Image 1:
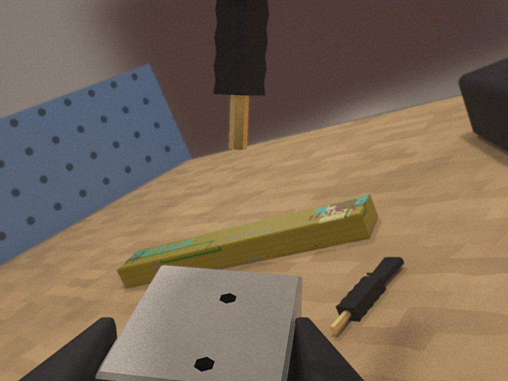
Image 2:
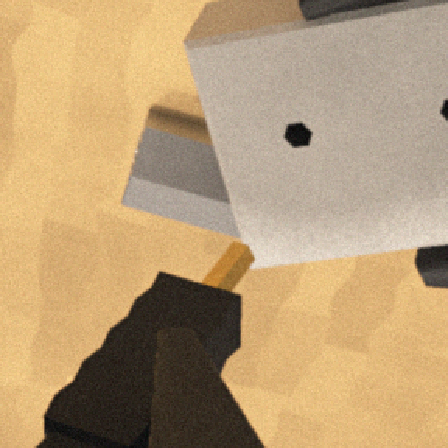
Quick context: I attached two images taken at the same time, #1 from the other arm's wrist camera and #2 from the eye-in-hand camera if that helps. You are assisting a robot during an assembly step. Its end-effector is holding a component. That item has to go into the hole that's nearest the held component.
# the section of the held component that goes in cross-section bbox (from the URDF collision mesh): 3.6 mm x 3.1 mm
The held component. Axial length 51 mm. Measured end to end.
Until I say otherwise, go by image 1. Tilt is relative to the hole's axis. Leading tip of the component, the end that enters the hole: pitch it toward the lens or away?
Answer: Away

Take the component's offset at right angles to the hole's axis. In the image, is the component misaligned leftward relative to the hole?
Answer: No

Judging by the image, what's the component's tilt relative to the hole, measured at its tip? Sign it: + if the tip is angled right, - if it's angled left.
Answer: -4°

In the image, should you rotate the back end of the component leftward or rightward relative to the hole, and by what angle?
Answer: Leftward, 4°

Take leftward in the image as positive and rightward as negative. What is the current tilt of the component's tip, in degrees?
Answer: 4°
